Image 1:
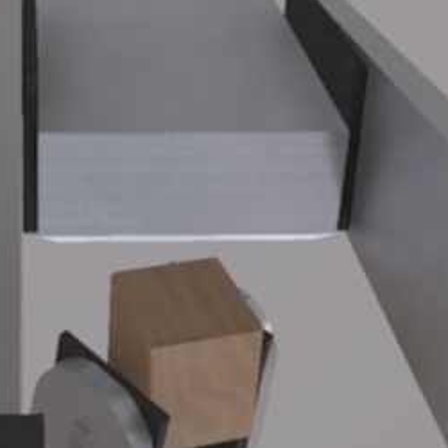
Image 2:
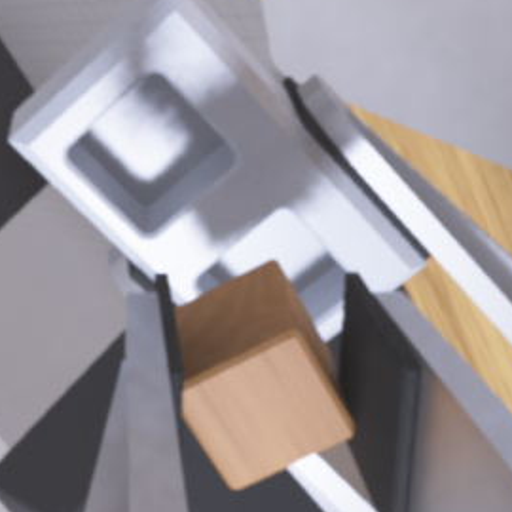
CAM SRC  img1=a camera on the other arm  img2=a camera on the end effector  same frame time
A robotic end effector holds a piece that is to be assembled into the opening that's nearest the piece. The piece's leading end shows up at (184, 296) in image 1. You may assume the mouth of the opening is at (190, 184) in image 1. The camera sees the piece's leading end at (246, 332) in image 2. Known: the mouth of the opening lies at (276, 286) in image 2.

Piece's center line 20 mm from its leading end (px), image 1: (177, 401)
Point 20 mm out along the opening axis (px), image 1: (182, 309)
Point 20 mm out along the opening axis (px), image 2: (294, 348)
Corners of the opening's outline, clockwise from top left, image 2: (191, 283), (285, 206), (361, 288), (268, 360)
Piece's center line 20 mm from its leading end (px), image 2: (263, 410)
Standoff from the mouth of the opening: 25.2 mm
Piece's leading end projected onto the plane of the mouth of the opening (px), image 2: (229, 255)
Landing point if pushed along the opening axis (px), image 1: (194, 147)
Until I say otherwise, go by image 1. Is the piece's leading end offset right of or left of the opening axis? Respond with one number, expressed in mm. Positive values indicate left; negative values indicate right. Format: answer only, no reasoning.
-0.2
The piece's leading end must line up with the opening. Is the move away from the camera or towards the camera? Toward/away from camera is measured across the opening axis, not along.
Towards
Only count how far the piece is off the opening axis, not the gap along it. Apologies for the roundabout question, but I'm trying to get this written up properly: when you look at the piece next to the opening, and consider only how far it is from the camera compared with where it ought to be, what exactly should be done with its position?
Move it closer to the camera
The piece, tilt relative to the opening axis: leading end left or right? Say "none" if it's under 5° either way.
none
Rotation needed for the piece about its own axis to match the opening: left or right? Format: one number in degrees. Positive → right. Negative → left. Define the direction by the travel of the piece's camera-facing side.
-13
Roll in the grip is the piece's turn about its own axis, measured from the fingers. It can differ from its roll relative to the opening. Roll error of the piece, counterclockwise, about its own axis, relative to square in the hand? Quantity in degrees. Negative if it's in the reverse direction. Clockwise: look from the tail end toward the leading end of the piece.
30
